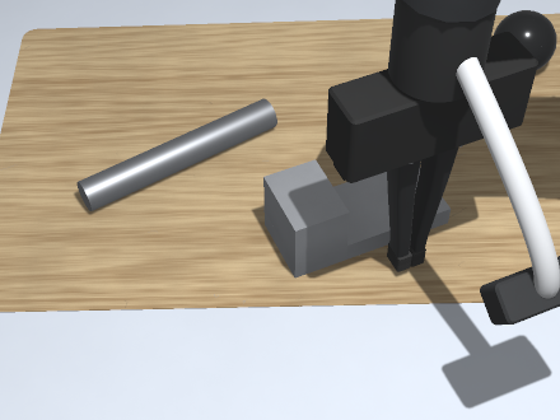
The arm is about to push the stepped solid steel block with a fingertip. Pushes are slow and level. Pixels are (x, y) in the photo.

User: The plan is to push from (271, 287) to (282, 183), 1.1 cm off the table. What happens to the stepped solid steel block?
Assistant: It slides, and turns clockwise by about 20° (seen from above).
